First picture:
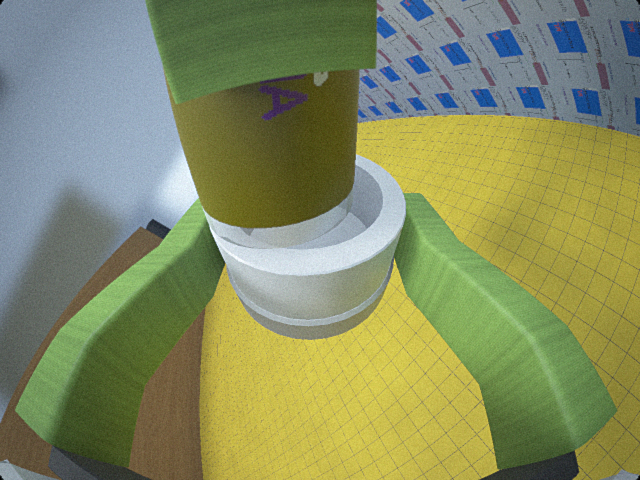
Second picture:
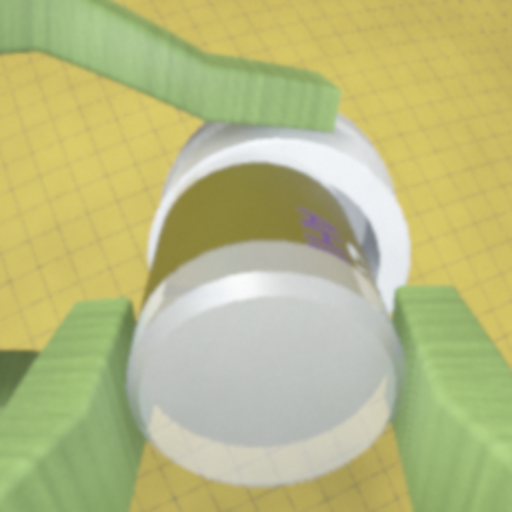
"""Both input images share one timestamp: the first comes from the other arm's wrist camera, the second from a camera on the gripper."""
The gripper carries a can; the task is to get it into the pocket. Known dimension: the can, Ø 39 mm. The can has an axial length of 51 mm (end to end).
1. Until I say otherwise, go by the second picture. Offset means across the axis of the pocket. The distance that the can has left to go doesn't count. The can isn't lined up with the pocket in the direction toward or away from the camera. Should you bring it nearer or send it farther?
Farther
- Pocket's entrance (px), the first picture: (306, 190)
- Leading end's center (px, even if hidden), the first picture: (279, 201)
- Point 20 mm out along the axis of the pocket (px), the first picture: (302, 125)
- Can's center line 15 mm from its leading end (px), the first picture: (271, 150)
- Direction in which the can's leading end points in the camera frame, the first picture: [0.02, 0.72, 0.70]
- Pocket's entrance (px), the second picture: (279, 267)
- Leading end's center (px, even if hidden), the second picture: (254, 238)
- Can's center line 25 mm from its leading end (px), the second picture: (259, 301)
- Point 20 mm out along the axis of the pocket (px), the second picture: (281, 319)
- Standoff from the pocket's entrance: 1.2 mm
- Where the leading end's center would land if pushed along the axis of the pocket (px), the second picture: (254, 235)
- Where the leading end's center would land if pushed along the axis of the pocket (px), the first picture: (279, 205)
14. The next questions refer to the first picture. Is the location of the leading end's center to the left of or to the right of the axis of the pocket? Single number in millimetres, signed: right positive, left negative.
-7.8
